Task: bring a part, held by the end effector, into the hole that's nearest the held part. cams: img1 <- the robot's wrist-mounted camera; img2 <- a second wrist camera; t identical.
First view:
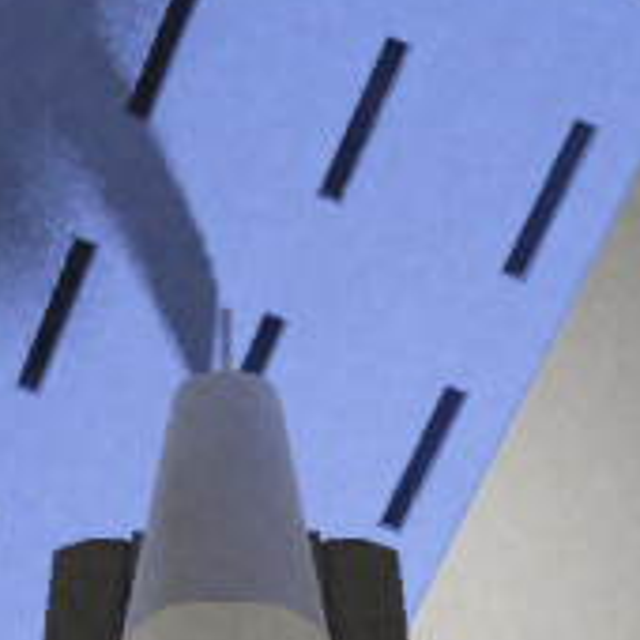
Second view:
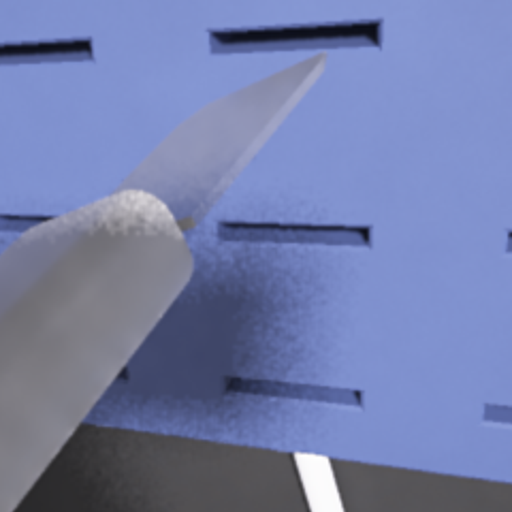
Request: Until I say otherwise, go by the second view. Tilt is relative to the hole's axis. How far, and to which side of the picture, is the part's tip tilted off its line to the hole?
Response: 4° to the right
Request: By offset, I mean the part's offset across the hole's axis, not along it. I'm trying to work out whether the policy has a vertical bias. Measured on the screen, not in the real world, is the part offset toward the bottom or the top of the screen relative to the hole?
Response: Bottom
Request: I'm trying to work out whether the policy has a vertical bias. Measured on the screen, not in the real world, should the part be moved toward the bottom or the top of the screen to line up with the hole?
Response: Top
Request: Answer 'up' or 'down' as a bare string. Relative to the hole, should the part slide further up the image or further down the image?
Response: up
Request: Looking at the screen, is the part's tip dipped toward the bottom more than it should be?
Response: No
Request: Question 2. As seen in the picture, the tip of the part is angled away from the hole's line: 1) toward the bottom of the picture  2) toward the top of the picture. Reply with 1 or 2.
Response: 2
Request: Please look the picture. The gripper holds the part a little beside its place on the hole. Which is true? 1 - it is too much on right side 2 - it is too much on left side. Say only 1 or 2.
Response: 2
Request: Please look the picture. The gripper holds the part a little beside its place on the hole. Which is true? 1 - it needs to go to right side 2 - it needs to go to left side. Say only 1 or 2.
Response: 1
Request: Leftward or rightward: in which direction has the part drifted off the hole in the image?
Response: Leftward
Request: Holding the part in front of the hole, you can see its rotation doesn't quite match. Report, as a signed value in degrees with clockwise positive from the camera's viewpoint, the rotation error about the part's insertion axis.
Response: -23 degrees
